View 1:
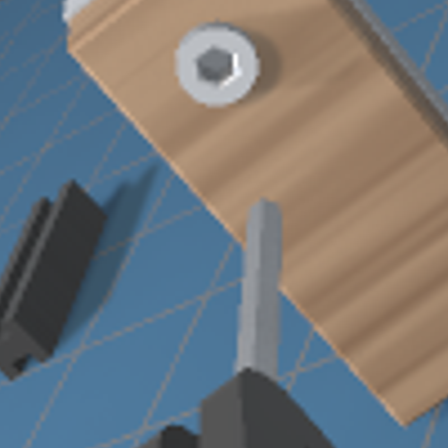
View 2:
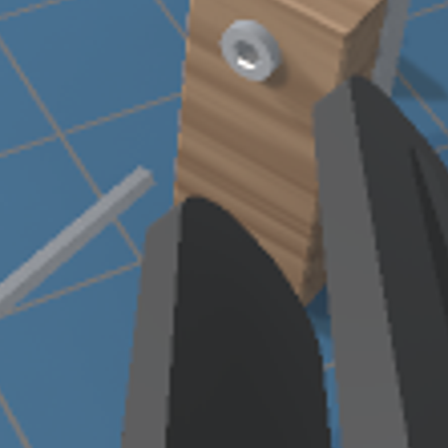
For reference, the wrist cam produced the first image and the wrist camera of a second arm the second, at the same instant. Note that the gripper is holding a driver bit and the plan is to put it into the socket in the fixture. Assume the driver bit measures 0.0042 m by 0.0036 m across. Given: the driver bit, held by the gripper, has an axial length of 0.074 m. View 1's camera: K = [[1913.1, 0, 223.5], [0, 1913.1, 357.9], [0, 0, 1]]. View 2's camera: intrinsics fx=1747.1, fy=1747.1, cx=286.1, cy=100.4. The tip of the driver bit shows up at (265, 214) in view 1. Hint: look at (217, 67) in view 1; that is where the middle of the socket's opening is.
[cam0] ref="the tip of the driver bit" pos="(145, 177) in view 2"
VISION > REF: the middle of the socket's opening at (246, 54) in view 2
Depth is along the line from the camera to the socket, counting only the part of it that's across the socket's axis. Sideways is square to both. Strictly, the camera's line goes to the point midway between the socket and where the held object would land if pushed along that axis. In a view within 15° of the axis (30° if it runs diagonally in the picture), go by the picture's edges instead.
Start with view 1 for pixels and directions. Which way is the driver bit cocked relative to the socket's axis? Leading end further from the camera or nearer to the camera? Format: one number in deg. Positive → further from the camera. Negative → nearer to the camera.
6
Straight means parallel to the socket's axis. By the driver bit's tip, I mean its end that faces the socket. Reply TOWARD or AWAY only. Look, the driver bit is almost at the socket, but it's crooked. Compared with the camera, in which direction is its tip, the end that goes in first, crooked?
AWAY
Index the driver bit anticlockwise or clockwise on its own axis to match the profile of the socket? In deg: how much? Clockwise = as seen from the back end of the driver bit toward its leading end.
Can't tell exactly from this view: somewhere between 21° clockwise and 12° anticlockwise. I'd look again from closer, or from another side.
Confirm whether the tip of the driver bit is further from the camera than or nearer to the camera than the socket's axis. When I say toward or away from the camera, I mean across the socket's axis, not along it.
Further
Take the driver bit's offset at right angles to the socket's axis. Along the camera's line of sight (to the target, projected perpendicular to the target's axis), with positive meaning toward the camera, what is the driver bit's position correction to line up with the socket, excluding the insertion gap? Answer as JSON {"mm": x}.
{"mm": 9.6}
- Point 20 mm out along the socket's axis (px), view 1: (223, 128)
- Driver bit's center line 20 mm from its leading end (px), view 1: (262, 277)
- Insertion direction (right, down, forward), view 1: [-0.04, -0.48, 0.88]
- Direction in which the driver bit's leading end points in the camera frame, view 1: [0.04, -0.40, 0.92]
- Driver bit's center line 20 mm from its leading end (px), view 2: (65, 244)
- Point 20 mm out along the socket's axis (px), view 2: (173, 125)
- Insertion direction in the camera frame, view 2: [0.54, -0.56, 0.63]
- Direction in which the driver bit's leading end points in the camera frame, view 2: [0.53, -0.47, 0.70]
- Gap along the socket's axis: 23.7 mm
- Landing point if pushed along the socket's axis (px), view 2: (230, 92)
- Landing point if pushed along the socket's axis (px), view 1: (254, 136)
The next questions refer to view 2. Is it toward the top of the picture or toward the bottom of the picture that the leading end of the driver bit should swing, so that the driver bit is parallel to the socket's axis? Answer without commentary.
Up
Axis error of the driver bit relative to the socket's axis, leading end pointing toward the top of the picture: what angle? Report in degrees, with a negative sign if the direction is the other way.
-3
